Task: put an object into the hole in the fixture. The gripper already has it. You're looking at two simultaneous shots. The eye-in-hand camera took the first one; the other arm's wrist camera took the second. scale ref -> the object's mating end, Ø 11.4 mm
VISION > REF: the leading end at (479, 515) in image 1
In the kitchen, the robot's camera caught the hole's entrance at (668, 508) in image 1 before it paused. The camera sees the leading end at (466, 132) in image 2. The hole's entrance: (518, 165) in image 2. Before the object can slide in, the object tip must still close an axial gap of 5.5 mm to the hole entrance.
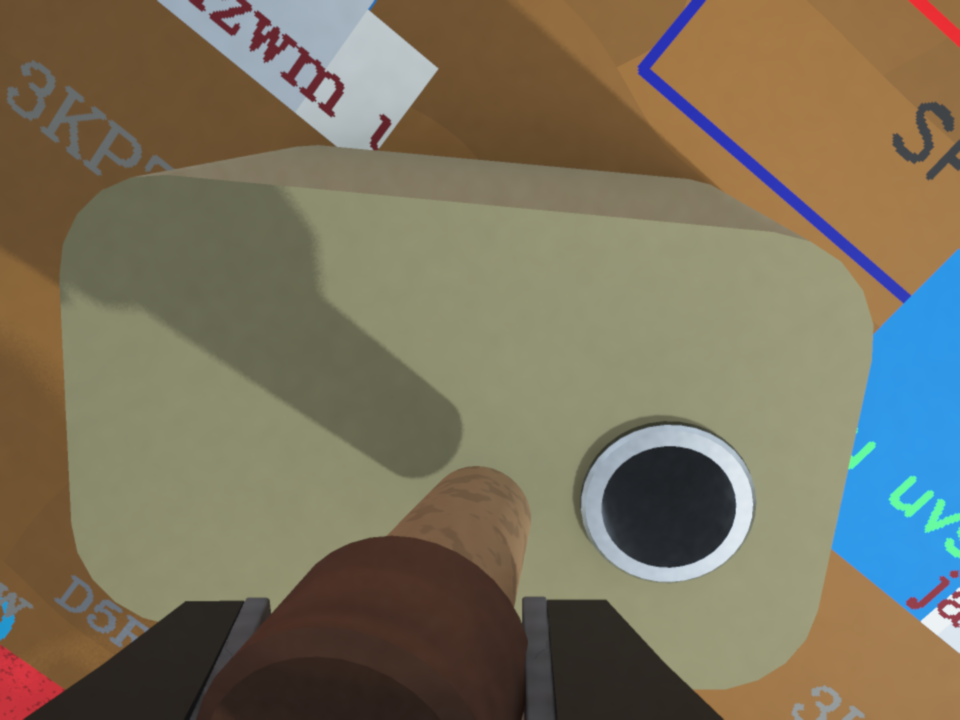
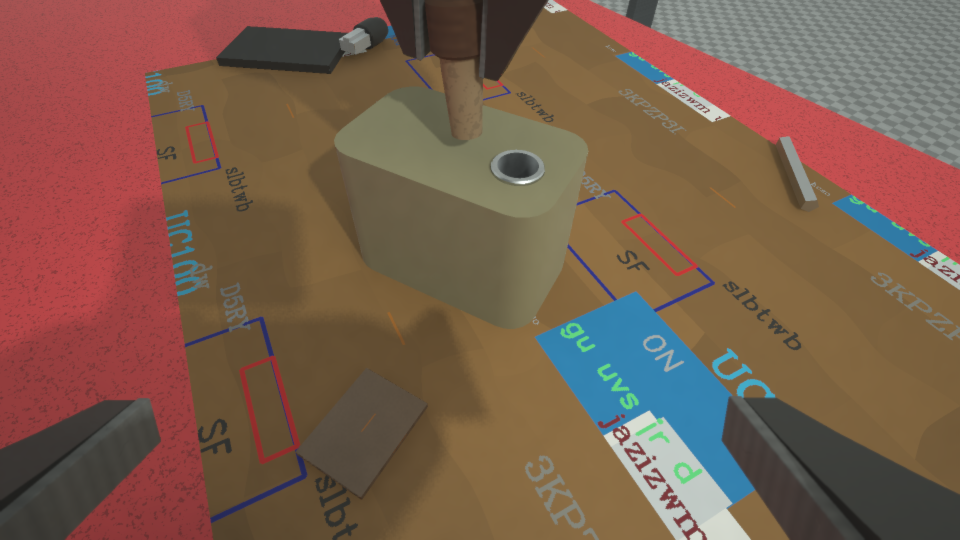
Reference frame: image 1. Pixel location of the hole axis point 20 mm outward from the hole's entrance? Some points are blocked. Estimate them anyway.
(700, 629)
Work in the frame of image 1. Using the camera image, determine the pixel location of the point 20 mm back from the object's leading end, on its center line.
(421, 623)
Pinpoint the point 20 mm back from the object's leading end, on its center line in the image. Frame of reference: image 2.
(461, 63)
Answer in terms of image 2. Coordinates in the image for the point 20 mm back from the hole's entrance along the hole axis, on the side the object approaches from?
(523, 103)
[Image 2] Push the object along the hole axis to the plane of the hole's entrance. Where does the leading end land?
(467, 148)
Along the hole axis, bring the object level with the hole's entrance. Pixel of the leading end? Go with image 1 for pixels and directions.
(484, 489)
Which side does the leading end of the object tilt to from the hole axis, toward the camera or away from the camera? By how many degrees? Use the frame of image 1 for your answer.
5° away
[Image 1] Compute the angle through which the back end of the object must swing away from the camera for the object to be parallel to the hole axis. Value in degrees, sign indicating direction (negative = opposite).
5
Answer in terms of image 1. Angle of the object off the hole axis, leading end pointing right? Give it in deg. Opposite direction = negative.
6
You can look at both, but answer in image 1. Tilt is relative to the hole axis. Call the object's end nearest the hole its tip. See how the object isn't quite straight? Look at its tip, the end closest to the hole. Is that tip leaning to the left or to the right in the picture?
Right
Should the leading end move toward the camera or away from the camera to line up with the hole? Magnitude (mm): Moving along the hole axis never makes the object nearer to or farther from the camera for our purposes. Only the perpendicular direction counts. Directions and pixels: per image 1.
2.4 mm away
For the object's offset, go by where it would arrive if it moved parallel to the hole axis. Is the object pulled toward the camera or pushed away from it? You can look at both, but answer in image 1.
pulled
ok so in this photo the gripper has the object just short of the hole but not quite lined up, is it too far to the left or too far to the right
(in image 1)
too far to the left
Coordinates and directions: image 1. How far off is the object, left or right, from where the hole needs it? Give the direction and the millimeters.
17.0 mm left
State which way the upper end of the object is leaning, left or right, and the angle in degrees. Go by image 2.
Left, 4 degrees
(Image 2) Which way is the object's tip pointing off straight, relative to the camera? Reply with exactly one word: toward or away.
toward
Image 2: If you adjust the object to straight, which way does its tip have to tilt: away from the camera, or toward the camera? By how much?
Away from the camera, 7 degrees
